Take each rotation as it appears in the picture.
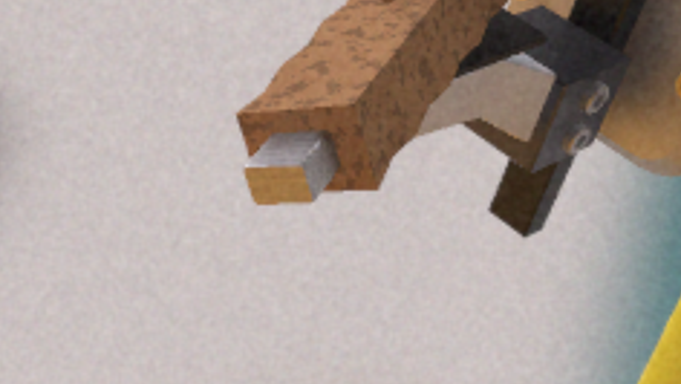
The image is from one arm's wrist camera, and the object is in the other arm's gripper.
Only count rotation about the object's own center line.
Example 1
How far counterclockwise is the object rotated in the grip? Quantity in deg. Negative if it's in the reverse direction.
31
